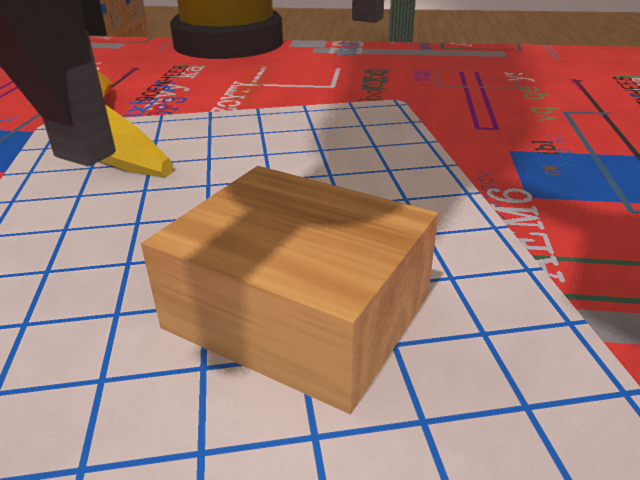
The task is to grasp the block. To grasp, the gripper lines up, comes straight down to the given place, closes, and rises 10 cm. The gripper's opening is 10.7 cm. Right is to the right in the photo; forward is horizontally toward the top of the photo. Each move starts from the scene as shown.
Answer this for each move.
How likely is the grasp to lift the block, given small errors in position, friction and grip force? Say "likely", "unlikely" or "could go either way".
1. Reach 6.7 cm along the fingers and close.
likely
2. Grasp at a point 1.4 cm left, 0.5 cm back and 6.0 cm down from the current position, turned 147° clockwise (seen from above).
unlikely
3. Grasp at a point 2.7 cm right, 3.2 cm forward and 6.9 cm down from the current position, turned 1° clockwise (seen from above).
unlikely
